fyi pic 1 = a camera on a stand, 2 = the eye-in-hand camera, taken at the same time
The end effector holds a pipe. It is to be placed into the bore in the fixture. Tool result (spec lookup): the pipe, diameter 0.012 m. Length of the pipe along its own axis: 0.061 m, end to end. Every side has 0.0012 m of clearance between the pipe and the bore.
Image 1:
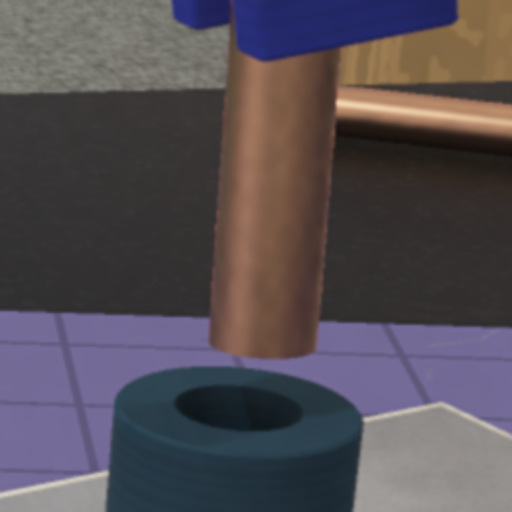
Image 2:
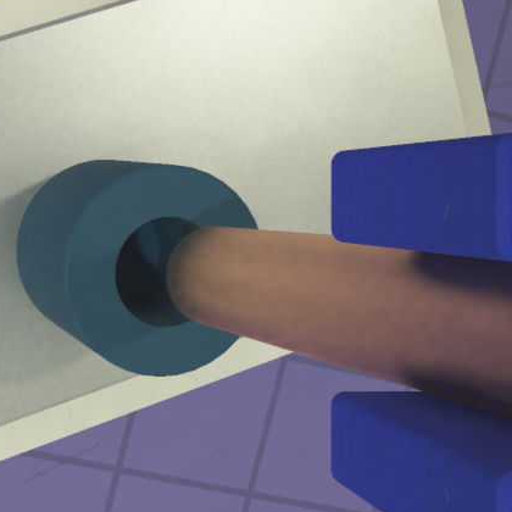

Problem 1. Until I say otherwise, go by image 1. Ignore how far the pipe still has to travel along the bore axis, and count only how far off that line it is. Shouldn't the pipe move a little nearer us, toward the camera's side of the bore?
Yes
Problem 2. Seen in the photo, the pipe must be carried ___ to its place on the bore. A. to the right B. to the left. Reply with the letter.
B
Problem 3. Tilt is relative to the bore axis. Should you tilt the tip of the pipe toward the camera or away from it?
away
